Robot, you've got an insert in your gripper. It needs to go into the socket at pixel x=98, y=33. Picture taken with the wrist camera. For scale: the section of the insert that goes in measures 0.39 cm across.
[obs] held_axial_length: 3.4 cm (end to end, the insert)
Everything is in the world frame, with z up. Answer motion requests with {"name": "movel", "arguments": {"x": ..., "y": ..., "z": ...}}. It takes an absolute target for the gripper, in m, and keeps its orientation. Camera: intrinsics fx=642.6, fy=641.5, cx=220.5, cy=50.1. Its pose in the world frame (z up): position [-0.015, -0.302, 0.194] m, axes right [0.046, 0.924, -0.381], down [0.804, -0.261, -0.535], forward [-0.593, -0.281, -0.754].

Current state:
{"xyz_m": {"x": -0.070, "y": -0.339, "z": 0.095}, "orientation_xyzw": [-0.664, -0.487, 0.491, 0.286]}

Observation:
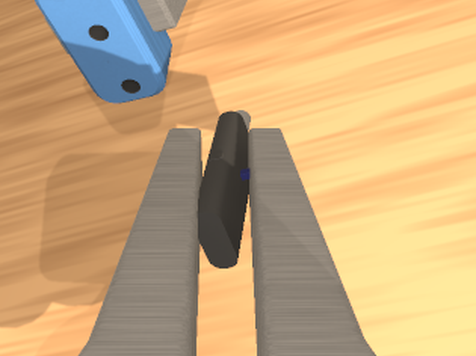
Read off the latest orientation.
[-0.664, -0.487, 0.491, 0.286]
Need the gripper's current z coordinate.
0.095
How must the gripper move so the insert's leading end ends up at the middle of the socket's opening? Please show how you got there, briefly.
Now at {"x": -0.070, "y": -0.339, "z": 0.095}
Move by {"x": -0.028, "y": -0.031, "z": 0.006}
x: -0.070 - 0.028 = -0.098
y: -0.339 - 0.031 = -0.370
z: 0.095 + 0.006 = 0.101
So: {"name": "movel", "arguments": {"x": -0.098, "y": -0.370, "z": 0.101}}
